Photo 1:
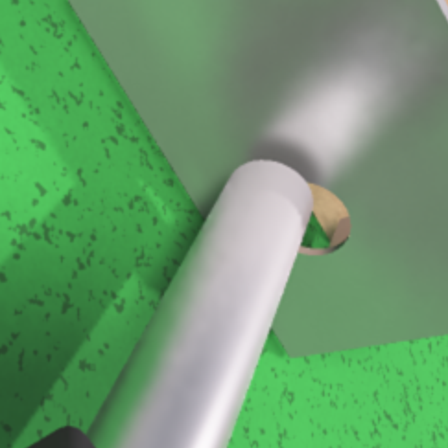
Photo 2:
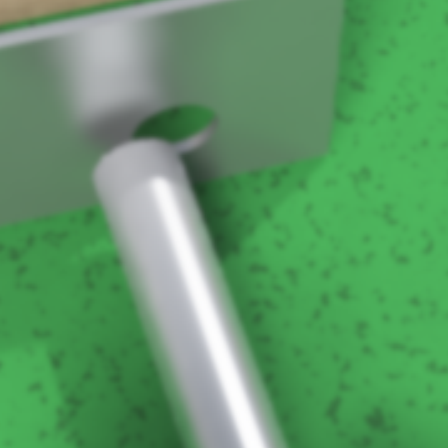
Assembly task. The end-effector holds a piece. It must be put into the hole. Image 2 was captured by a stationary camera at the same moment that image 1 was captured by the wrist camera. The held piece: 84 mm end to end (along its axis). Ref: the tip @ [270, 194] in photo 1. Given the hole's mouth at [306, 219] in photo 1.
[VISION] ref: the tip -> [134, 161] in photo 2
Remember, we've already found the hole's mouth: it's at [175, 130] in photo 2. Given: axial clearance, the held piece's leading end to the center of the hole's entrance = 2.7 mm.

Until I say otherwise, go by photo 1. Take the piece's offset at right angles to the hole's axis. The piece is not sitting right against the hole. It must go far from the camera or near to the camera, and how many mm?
Far from the camera, by 3.0 mm.

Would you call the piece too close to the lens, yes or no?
Yes

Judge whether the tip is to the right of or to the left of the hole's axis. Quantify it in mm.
Left, 6.1 mm

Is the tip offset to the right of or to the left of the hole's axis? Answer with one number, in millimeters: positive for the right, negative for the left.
-6.1

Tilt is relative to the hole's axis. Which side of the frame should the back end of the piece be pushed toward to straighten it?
Left

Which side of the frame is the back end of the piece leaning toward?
Right

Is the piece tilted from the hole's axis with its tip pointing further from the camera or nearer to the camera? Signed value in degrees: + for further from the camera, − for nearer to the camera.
-1
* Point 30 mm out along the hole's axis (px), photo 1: [239, 356]
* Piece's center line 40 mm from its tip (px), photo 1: [171, 408]
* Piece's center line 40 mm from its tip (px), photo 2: [223, 413]
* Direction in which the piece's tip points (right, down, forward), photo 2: [-0.30, -0.76, 0.58]
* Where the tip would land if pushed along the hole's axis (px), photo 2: [129, 145]
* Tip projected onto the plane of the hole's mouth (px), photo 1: [275, 185]
